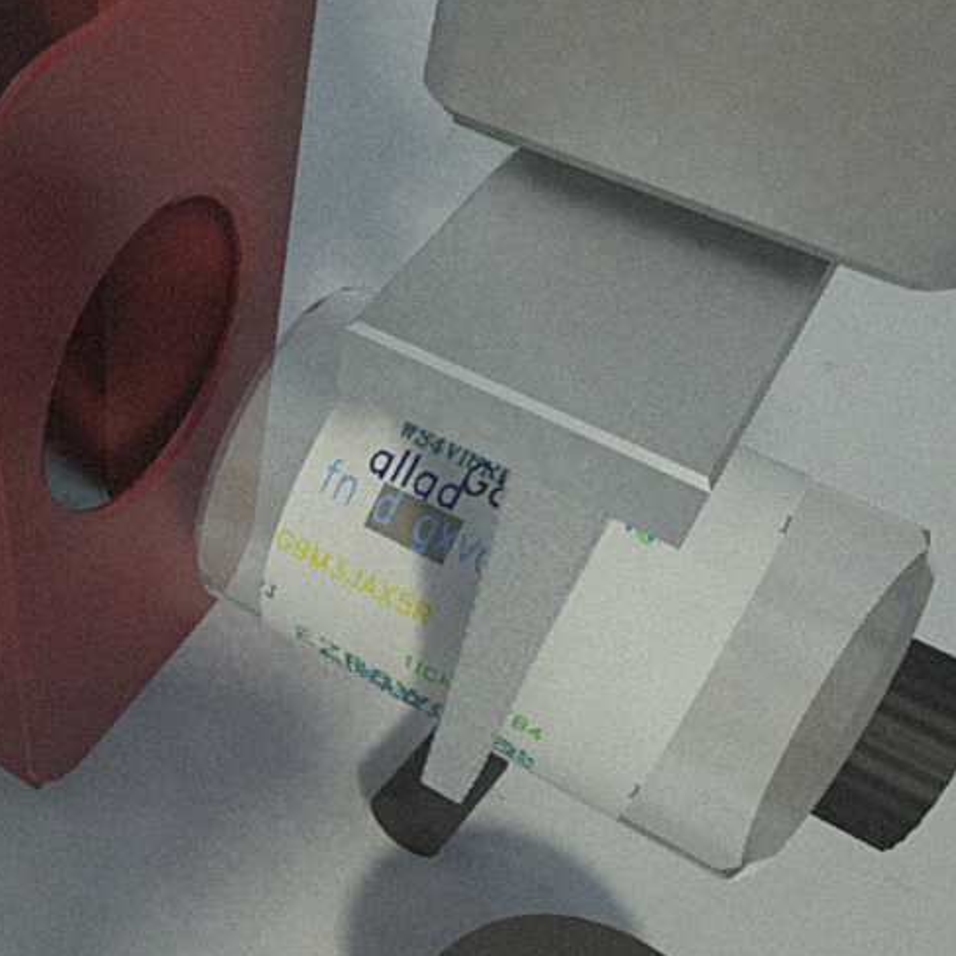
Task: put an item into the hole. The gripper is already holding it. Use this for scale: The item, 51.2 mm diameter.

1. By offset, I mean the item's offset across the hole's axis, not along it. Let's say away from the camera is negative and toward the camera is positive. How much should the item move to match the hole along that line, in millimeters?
+1.7 mm
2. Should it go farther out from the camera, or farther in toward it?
Farther in toward the camera, 1.7 mm.
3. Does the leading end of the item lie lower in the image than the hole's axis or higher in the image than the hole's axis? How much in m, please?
lower, 0.0016 m
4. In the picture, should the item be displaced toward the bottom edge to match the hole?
No
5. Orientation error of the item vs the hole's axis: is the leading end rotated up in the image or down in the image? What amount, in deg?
0 deg
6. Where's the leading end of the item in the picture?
(282, 438)
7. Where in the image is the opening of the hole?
(154, 363)
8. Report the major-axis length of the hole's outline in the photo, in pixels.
344 px
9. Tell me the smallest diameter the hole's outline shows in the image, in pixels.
144 px
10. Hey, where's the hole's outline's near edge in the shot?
(81, 326)
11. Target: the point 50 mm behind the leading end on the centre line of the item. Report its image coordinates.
(595, 594)
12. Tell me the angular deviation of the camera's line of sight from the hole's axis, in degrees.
65 deg
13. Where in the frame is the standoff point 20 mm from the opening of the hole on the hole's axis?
(263, 417)
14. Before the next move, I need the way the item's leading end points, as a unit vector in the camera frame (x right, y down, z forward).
[-0.82, -0.46, 0.34]
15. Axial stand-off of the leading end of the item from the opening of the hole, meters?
0.0237 m
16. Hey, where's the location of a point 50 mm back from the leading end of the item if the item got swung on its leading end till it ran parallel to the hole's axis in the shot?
(595, 594)
